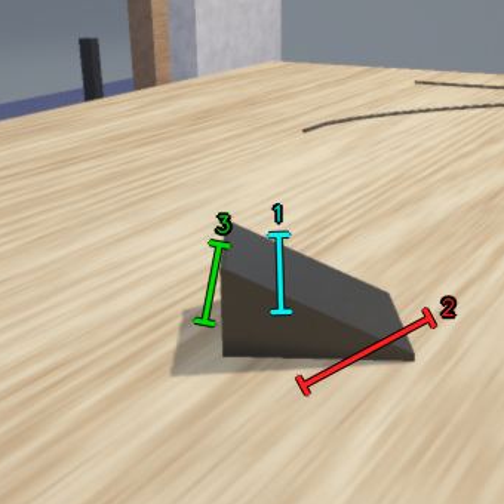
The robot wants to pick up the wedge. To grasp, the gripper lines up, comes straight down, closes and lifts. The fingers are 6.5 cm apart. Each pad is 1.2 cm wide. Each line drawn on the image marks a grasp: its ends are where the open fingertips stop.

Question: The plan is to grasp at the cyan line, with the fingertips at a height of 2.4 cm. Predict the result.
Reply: It's held firmly, and lifts cleanly.
